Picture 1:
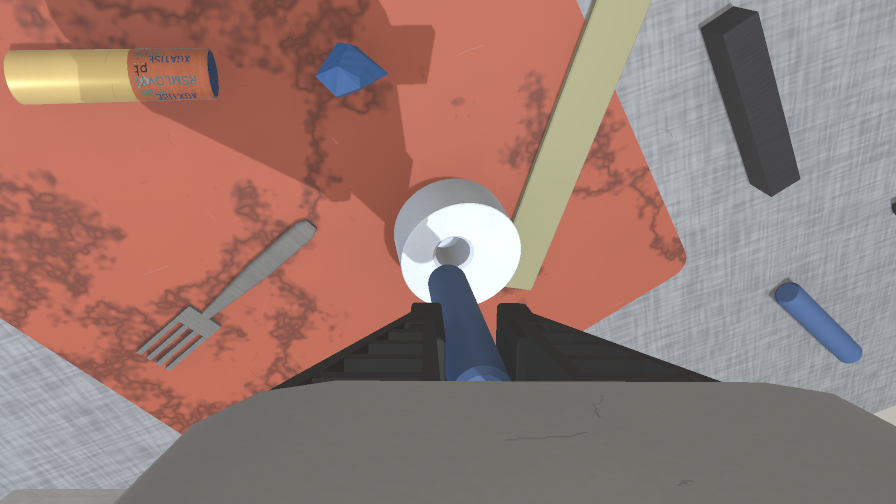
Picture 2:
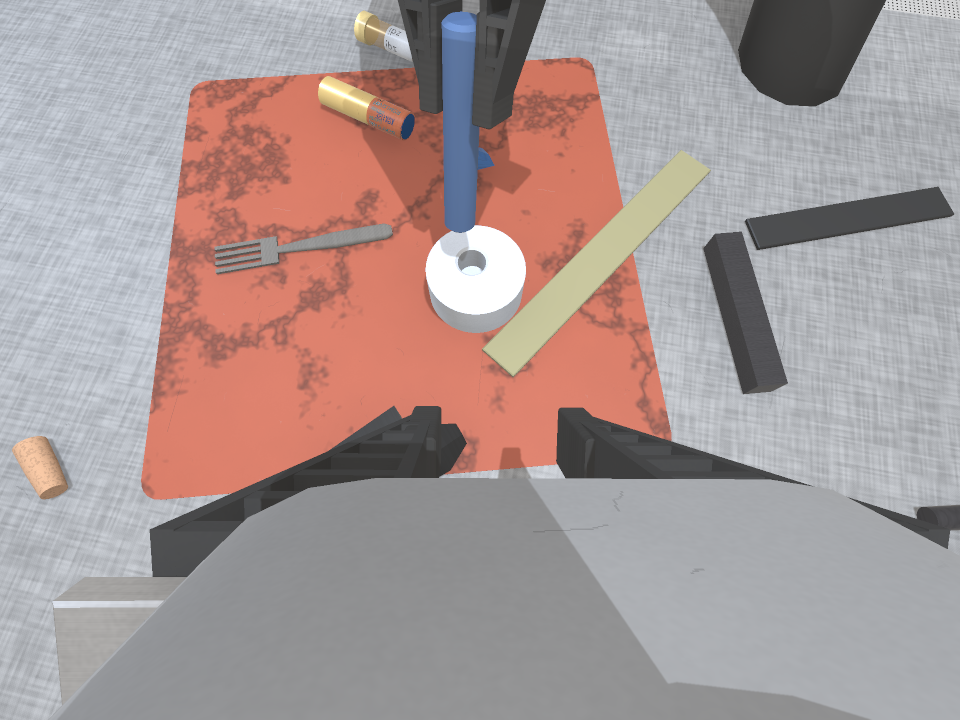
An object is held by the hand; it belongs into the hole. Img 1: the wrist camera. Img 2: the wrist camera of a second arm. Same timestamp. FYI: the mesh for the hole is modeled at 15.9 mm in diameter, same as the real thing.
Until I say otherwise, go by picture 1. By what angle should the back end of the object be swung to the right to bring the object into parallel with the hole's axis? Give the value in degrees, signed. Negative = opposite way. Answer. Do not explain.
0.3
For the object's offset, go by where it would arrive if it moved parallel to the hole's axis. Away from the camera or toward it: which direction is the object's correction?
Away from the camera.
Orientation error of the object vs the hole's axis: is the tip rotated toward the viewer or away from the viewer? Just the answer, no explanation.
away
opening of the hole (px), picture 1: (453,254)
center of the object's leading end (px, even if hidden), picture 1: (447,282)
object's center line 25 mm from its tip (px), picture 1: (453,302)
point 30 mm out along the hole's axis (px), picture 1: (469,292)
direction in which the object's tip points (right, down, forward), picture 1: [-0.09, -0.25, 0.96]
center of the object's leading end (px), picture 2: (459,224)
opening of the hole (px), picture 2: (471,260)
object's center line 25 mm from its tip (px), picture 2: (460,182)
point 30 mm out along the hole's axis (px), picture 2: (471,230)
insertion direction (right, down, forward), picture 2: [0.00, 0.33, 0.95]
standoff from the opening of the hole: 25.3 mm
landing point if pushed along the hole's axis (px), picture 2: (461,250)
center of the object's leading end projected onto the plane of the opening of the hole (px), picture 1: (435,250)
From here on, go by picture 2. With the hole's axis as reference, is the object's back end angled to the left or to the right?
right
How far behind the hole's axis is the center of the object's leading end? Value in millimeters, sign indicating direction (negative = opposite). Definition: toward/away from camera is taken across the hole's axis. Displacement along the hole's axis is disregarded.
6.6
